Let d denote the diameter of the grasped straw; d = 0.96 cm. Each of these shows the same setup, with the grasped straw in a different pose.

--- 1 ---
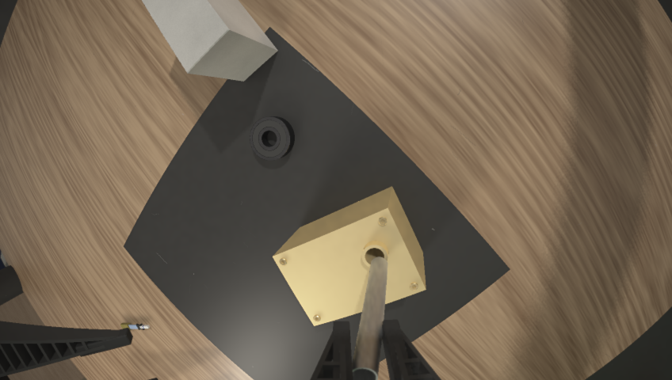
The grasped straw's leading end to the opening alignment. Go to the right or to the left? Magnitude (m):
0.003 m left

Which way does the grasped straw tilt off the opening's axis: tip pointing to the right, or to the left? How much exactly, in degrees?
2 deg left

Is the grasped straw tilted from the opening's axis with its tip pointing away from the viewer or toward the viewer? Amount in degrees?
1 deg toward

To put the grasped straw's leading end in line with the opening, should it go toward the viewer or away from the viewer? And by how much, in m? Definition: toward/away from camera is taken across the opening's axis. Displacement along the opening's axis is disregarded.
0.003 m toward

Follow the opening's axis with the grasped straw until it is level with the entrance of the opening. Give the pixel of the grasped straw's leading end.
(379, 263)

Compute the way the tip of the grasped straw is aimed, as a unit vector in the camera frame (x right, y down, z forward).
[0.18, -0.25, 0.95]

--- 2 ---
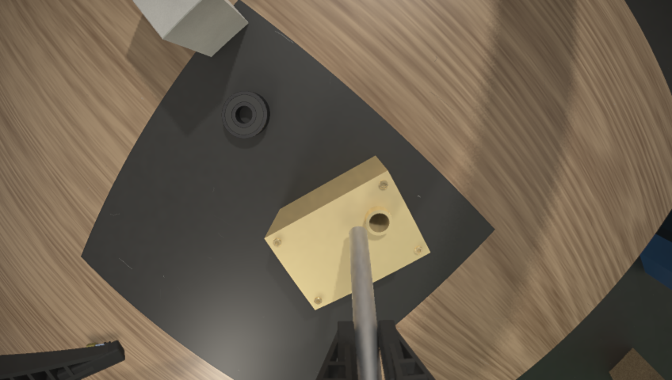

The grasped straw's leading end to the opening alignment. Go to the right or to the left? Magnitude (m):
0.012 m right

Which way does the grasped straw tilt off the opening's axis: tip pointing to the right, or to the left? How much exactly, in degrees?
5 deg right

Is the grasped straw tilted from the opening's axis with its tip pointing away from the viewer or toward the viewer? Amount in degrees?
20 deg toward

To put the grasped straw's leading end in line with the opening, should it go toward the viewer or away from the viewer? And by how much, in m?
0.001 m toward

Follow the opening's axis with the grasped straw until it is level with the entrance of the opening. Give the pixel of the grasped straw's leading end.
(357, 230)

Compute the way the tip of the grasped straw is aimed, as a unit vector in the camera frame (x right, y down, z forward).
[0.00, -0.58, 0.82]

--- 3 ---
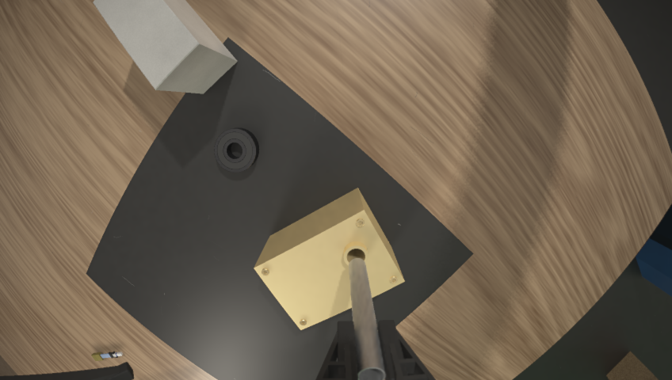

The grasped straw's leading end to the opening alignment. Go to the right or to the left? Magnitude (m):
0.000 m

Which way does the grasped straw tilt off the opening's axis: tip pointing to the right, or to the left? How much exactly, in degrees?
0 deg

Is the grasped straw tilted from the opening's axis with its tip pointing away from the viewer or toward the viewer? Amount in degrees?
0 deg

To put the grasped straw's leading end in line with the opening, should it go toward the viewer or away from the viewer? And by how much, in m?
0.000 m

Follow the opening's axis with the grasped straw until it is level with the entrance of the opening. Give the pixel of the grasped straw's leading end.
(356, 256)

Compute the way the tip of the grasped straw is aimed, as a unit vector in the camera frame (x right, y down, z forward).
[0.00, -0.24, 0.97]

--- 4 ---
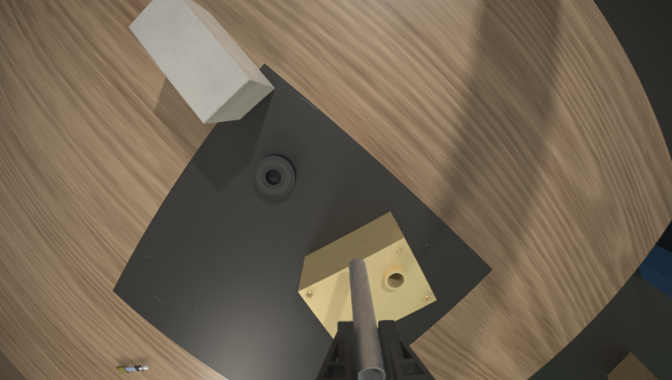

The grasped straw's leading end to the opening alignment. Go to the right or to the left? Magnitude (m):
0.020 m right

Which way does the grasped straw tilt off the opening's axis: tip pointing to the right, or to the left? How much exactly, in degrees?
0 deg

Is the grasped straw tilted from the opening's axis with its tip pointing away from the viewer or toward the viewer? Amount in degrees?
0 deg

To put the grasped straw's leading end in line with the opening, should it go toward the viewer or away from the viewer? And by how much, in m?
0.027 m away

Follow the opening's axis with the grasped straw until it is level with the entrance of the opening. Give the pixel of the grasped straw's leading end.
(355, 251)

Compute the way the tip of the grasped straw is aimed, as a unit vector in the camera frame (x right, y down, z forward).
[0.00, -0.24, 0.97]

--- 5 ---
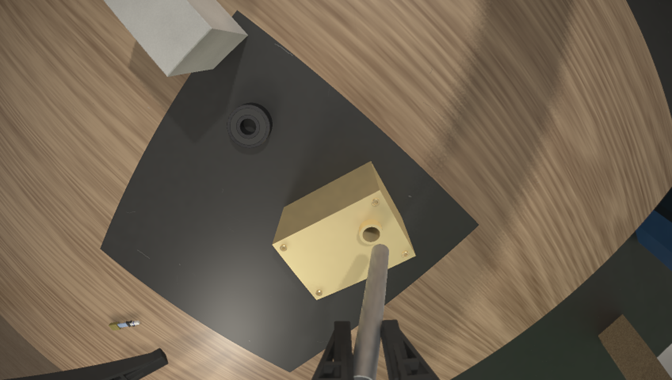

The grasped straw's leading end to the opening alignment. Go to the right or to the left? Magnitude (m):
0.003 m left

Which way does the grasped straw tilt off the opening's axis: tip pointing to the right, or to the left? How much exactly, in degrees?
10 deg right

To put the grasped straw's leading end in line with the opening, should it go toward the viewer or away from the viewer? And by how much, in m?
0.004 m away

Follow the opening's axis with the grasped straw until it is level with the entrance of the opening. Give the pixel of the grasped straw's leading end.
(375, 228)

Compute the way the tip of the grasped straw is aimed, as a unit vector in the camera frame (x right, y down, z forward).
[0.18, -0.39, 0.90]

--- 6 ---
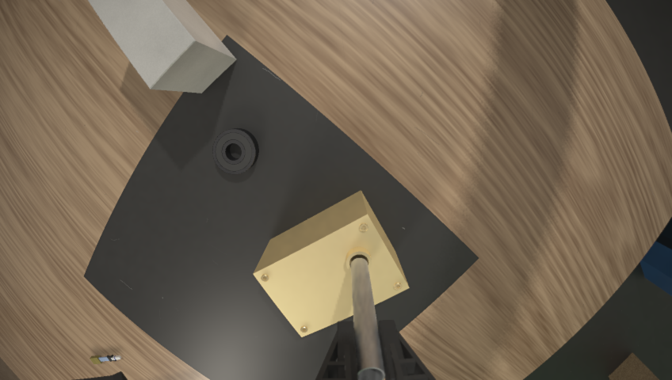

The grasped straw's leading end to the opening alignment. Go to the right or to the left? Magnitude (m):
0.000 m

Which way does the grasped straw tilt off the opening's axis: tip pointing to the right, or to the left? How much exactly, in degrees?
1 deg right

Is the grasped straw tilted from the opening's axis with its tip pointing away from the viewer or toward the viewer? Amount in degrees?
0 deg

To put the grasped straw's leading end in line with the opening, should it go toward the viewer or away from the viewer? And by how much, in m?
0.000 m

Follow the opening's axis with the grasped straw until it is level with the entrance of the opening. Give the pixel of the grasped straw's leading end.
(359, 263)

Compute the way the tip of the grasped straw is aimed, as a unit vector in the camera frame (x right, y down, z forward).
[0.02, -0.24, 0.97]

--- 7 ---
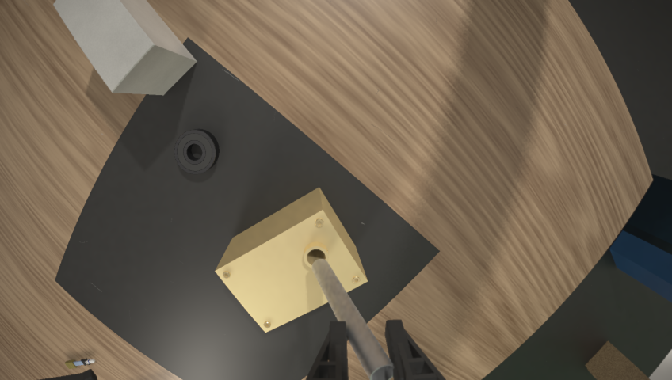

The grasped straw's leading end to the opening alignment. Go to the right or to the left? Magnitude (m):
0.002 m left

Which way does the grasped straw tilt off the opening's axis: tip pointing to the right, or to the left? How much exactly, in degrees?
12 deg left

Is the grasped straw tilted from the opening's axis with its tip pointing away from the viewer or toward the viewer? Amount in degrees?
1 deg toward

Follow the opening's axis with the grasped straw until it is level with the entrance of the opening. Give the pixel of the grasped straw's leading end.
(319, 257)

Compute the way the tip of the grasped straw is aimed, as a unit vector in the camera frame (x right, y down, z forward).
[-0.29, -0.24, 0.93]

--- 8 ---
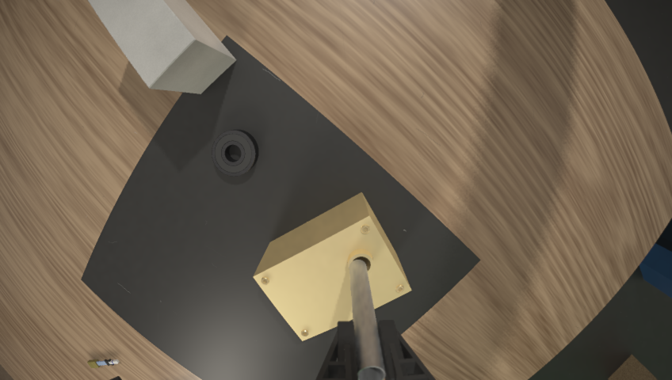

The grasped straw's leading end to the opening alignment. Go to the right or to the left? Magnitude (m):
0.002 m right

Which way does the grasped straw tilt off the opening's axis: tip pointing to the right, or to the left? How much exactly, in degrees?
0 deg

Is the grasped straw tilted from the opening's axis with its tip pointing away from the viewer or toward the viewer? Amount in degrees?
0 deg

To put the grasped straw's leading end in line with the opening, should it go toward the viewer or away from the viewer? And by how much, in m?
0.001 m toward

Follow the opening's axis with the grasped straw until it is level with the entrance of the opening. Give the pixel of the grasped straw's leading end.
(357, 267)

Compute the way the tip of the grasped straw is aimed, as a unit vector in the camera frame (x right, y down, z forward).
[0.01, -0.22, 0.97]
